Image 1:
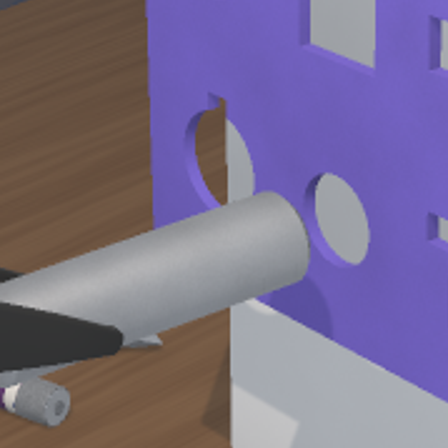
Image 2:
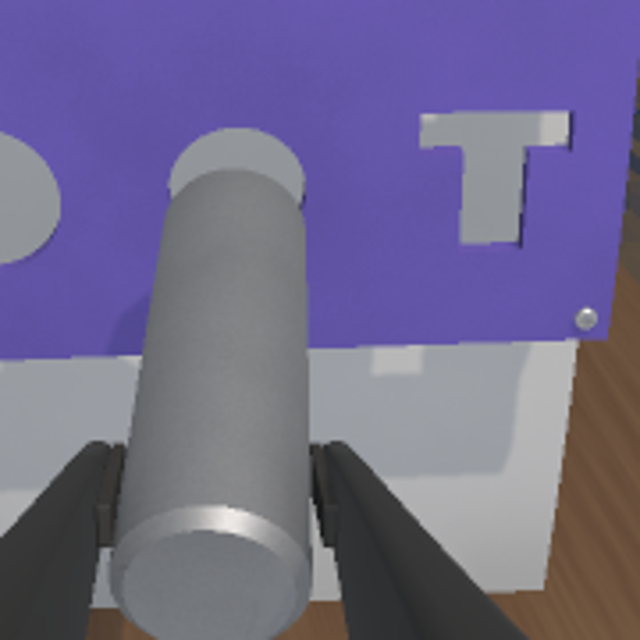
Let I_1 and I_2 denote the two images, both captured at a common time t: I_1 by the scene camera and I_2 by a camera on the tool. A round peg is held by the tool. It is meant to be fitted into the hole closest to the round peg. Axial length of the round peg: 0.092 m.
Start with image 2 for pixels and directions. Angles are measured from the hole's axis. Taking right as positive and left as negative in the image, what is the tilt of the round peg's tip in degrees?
3°
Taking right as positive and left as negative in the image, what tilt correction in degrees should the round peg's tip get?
-3°
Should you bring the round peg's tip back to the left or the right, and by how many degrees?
The left, 3°
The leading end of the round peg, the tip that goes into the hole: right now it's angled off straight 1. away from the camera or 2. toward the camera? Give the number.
2
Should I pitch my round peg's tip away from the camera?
Yes.
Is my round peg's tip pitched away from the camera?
No.
